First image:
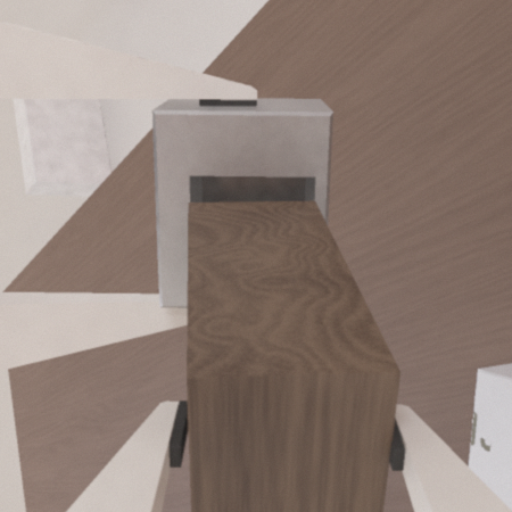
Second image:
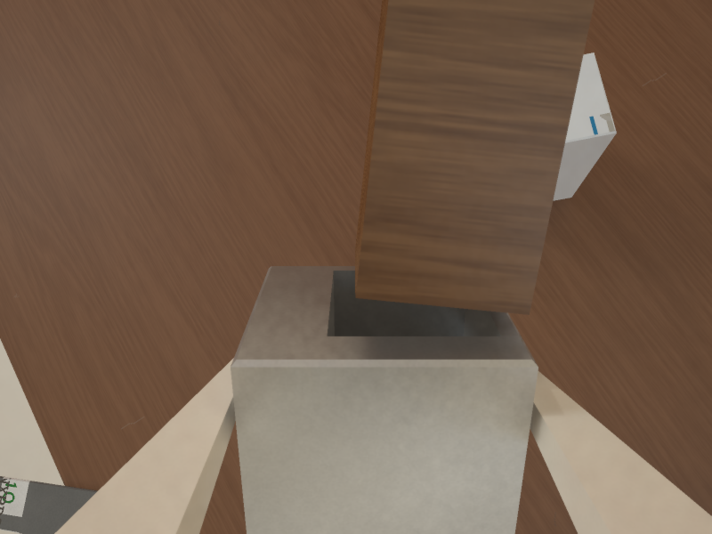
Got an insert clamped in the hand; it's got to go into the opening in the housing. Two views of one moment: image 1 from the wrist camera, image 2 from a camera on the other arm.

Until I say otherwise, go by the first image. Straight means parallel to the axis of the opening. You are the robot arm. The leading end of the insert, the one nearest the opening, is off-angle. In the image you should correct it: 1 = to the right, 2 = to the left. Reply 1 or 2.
1
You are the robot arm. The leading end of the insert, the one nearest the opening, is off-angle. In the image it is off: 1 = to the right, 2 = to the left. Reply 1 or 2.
2
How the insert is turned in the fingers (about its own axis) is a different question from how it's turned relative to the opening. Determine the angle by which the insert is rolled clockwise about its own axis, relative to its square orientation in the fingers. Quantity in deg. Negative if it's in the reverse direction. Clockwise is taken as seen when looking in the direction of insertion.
0
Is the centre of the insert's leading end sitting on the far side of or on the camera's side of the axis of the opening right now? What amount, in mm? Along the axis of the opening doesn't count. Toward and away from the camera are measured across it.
Far side, 5.9 mm
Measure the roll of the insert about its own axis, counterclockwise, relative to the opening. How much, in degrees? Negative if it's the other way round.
0
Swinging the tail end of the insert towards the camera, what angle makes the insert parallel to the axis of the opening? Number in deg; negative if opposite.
6
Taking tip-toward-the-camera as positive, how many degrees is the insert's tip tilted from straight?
6 degrees
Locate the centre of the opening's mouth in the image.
(251, 237)
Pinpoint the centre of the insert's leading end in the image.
(251, 260)
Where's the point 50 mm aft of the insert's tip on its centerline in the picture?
(266, 338)
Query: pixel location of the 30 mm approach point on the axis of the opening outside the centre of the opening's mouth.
(250, 265)
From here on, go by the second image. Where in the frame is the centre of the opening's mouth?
(406, 299)
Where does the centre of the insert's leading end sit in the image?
(431, 279)
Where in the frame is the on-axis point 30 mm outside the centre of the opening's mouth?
(411, 183)
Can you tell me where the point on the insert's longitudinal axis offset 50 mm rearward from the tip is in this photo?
(462, 70)
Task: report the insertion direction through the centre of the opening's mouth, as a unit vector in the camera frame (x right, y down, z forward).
[0.00, 0.93, 0.37]
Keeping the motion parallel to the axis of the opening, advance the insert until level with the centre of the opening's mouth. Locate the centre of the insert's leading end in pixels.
(429, 299)
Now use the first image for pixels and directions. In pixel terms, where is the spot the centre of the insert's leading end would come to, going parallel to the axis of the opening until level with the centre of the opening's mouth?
(251, 255)
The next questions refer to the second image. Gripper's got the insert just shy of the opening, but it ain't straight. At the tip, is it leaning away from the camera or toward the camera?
Toward
